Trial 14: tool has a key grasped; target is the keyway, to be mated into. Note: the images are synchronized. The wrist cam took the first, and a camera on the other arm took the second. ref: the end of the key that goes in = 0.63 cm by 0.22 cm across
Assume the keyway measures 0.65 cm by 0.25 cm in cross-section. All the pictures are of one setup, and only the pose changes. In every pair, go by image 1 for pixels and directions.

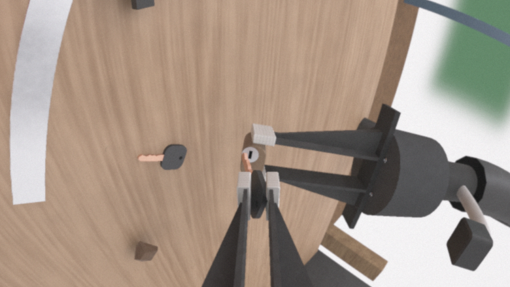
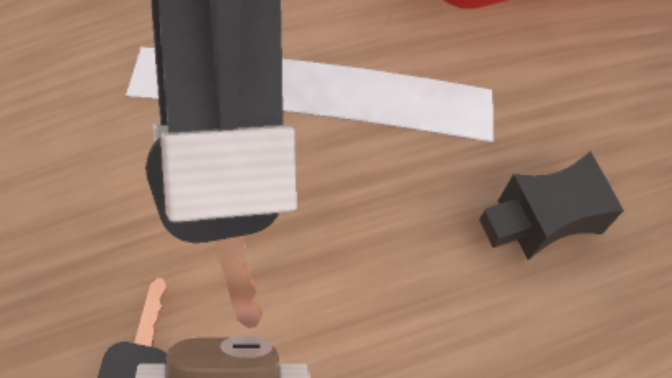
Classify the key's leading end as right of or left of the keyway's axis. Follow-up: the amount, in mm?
4.7 mm left

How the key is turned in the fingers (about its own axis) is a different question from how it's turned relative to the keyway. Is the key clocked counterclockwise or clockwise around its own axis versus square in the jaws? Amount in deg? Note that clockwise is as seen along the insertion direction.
16° clockwise
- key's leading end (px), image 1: [243, 153]
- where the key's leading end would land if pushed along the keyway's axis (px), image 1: [244, 151]

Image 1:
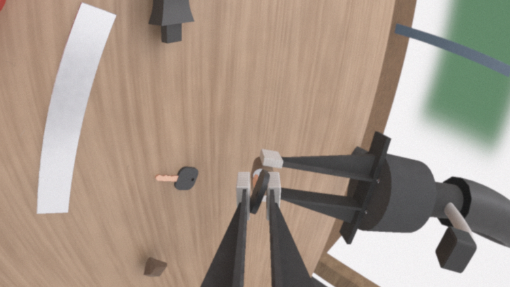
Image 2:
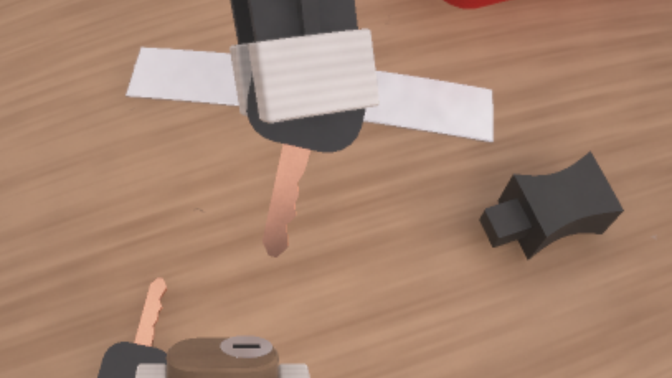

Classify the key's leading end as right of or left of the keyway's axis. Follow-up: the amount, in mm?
4.4 mm left
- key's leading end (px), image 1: [255, 177]
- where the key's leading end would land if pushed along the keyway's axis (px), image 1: [254, 167]

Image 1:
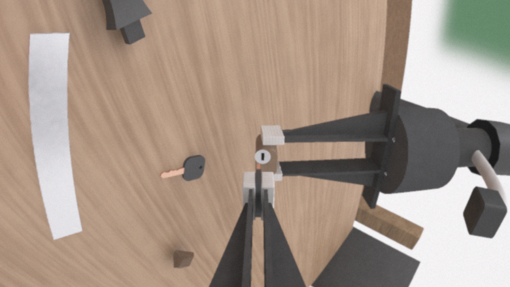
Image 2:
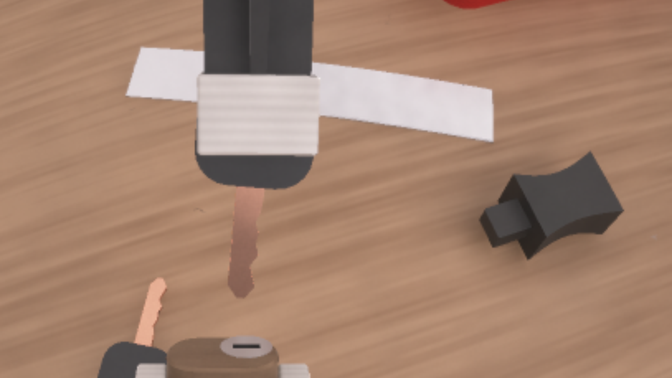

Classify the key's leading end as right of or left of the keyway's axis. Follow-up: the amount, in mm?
3.1 mm left
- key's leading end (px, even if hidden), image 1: [258, 165]
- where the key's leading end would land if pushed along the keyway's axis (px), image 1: [258, 158]
